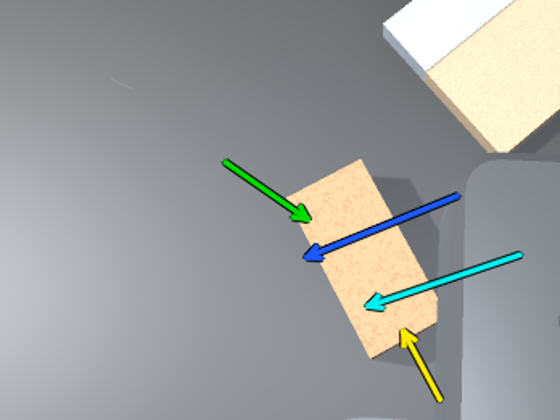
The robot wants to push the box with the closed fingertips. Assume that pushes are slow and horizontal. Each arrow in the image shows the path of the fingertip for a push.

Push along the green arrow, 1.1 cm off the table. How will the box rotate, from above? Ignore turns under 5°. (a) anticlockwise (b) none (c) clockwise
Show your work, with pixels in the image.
The push goes from [225, 162] to [307, 219].
In the image, it goes mostly right.
The center of mass is at [366, 260].
The push's line passes through the center of mass.
Pushing right, through the center of mass, slides it with almost no turn.
Answer: b
